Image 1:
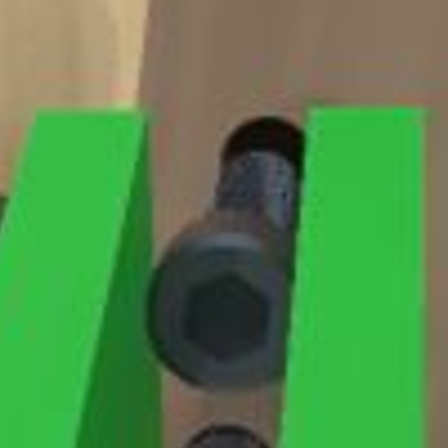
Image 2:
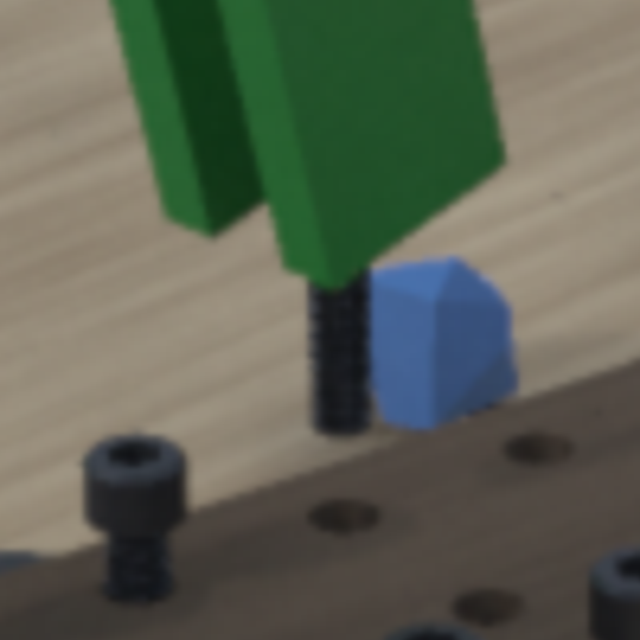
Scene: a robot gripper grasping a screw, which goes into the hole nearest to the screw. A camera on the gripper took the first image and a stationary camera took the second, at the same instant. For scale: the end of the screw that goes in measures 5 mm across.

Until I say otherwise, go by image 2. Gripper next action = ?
It's lined up and straight, so guide it straight in.
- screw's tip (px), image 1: [260, 194]
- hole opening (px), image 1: [268, 164]
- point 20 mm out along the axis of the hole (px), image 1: [246, 247]
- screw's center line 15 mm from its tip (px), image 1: [241, 262]
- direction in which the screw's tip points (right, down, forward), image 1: [0.04, -0.14, 0.99]
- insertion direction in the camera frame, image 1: [0.04, -0.13, 0.99]
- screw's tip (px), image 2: [342, 424]
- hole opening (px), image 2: [344, 516]
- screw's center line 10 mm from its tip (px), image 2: [339, 306]
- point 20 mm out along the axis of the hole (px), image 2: [339, 279]
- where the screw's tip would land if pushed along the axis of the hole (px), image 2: [344, 516]
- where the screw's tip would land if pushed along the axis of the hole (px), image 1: [268, 164]
